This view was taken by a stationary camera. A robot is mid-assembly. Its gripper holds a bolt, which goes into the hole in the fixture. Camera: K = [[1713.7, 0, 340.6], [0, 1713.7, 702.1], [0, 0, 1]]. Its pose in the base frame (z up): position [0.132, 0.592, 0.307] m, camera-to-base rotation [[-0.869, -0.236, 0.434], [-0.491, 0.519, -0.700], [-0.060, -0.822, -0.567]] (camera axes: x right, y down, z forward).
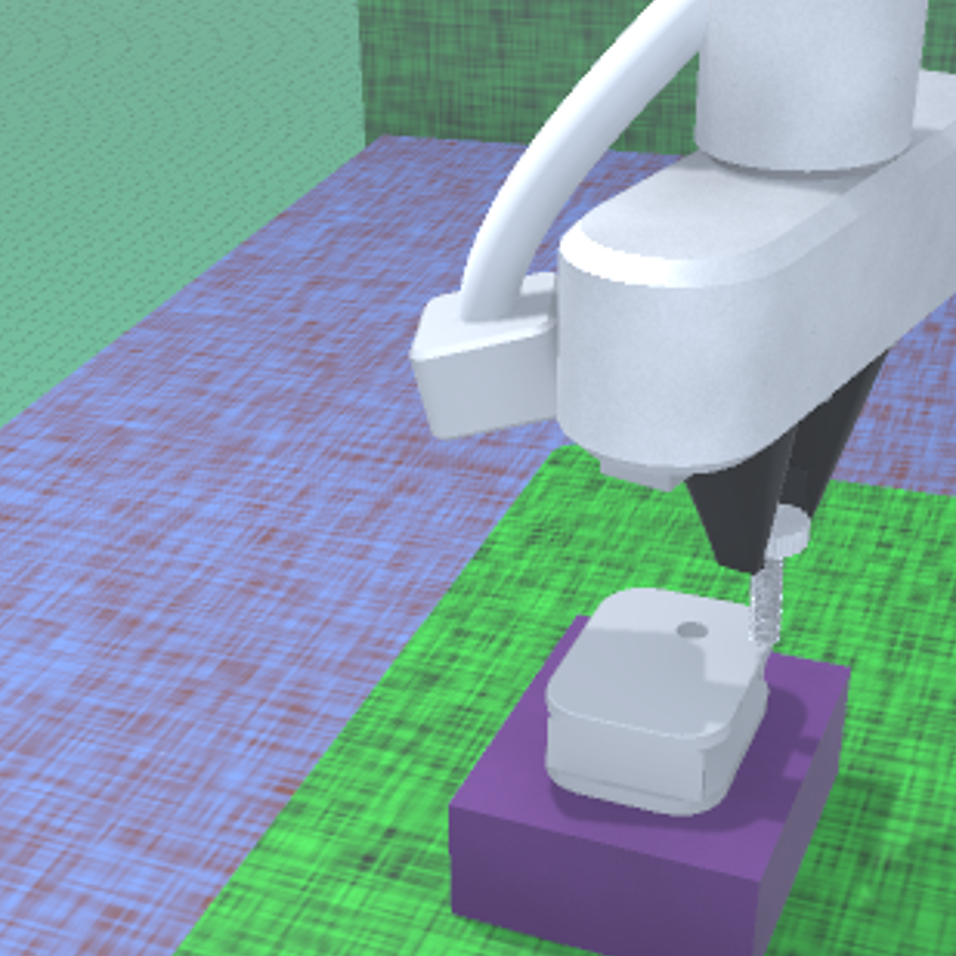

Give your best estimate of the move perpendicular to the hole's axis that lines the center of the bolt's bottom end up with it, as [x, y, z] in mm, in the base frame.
[20.3, -4.1, 0.0]

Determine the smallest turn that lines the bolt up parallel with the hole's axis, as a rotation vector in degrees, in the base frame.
[0, -3, 0]

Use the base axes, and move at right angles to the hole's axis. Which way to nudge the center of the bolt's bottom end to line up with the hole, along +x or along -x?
+x

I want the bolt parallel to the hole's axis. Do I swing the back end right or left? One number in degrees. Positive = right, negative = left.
2

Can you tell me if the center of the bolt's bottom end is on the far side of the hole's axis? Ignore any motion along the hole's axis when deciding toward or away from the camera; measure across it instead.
no

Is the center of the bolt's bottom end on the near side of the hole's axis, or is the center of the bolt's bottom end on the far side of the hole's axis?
near side

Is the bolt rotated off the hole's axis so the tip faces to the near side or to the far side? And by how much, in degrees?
1° to the near side

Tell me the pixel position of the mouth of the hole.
[692, 630]

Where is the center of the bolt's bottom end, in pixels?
[764, 637]

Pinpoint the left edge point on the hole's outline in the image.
[675, 629]

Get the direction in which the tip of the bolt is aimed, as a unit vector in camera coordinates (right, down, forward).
[0.10, 0.83, 0.55]

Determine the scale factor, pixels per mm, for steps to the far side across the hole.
2.0

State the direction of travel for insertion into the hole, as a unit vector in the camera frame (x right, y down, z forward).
[0.06, 0.82, 0.57]

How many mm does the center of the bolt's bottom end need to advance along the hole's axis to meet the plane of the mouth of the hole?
5 mm

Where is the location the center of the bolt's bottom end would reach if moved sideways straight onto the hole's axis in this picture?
[693, 613]

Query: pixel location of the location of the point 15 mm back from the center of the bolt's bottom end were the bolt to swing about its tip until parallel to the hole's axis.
[769, 587]
